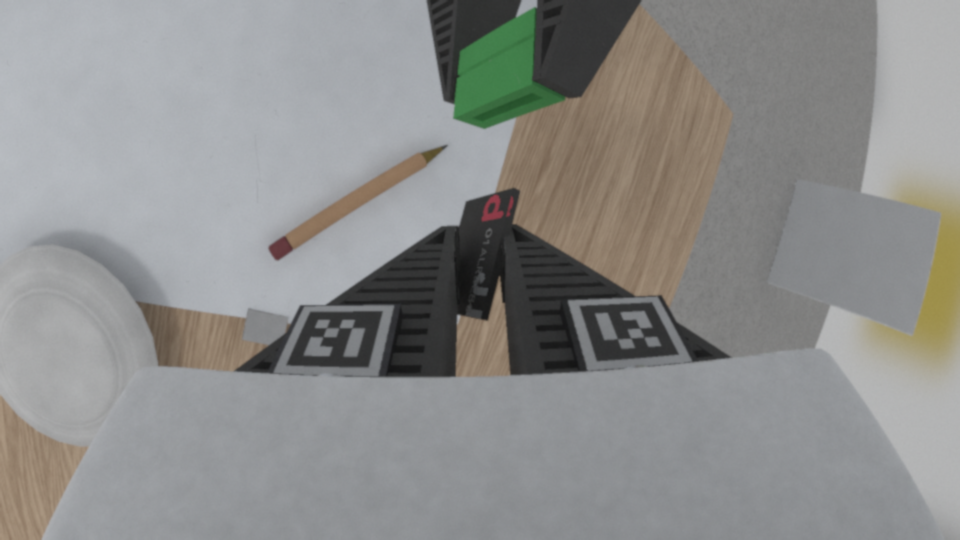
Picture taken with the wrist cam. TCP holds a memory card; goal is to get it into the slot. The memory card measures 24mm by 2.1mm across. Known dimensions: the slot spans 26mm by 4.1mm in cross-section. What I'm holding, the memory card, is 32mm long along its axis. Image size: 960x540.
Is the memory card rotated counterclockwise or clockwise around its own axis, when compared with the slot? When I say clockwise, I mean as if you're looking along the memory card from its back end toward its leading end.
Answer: counterclockwise
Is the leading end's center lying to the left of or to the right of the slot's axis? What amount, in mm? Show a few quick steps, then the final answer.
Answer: Leading end at [491, 195], slot at [505, 109]
Gap along the axis ≈ 24.9 mm
Pushed straight in, it lands at [497, 108]
Its miss has a component of 7.6 px left
Scale that way ≈ 3.65 px/mm
Offset = 7.6 / 3.65 = 2.1 mm
Answer: left, 2.1 mm
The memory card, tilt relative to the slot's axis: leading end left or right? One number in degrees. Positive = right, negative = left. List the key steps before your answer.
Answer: Leading end at [491, 195]
30 mm back along its center line: [461, 307]
If it were straight, that would be at [482, 310]
The difference has a component of 20.2 px left
At about 3.94 px/mm, that's 20.2 / 3.94 = 5.1 mm
Its back end leans asin(5.1 / 30) = 10° that way, so its leading end points right
Answer: 10
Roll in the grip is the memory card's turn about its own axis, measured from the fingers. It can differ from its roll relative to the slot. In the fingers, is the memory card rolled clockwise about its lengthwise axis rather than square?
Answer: yes
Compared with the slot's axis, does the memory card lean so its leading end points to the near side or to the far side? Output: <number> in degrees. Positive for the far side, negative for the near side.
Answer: 6
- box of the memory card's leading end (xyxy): [466, 187, 520, 203]
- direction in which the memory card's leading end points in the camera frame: [0.25, -0.96, 0.14]
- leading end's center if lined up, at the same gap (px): [498, 196]
